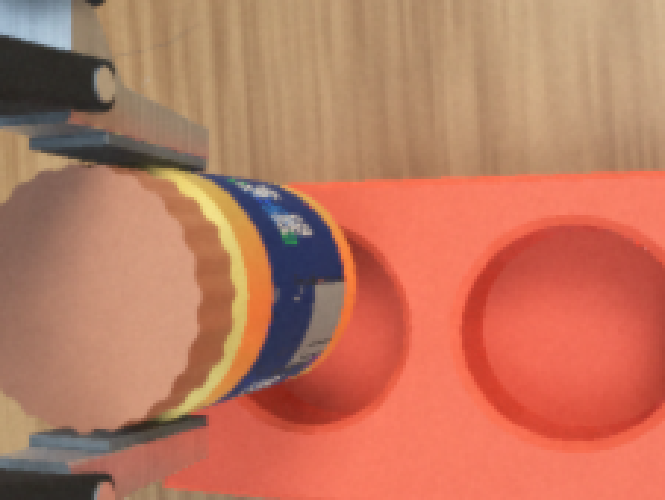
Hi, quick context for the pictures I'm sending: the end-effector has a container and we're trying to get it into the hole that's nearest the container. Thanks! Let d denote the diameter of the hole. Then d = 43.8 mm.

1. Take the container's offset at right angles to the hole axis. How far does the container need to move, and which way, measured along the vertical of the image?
10 mm toward the bottom
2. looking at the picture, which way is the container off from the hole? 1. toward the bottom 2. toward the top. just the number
2
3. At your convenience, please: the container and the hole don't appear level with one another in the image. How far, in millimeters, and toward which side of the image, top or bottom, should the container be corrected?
Toward the bottom, 10 mm
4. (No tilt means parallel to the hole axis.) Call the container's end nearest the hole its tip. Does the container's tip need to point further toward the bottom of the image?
Yes
